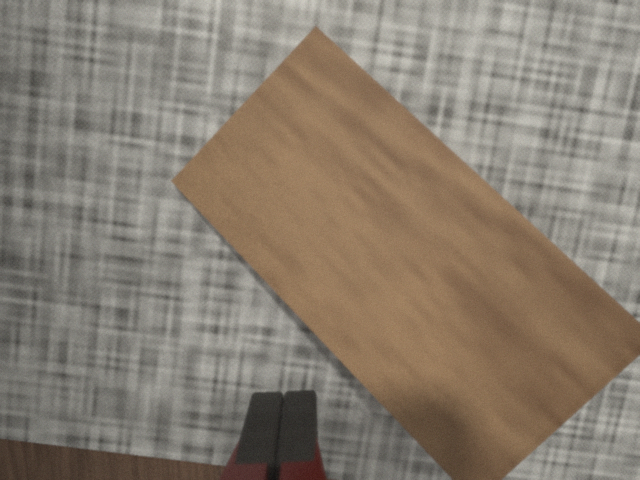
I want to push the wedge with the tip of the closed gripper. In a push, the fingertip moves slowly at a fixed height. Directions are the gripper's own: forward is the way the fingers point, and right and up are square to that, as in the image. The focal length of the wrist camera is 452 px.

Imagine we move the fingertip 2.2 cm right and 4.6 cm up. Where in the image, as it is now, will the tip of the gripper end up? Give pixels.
(360, 257)

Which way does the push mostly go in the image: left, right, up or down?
up

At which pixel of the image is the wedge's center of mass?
(426, 287)

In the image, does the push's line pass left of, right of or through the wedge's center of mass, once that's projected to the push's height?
Left of it

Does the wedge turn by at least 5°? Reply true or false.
true

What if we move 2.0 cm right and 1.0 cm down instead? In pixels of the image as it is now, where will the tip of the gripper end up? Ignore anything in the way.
(355, 452)

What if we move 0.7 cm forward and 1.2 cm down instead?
(288, 446)
